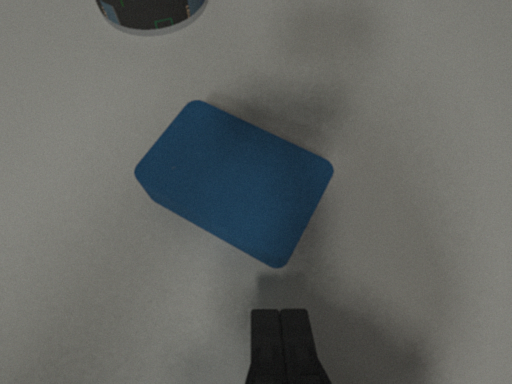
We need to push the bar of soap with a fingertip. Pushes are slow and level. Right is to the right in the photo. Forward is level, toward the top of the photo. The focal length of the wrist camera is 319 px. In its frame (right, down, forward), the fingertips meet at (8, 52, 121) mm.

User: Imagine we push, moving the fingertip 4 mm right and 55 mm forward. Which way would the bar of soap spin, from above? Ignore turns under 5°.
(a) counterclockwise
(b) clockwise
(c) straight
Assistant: a
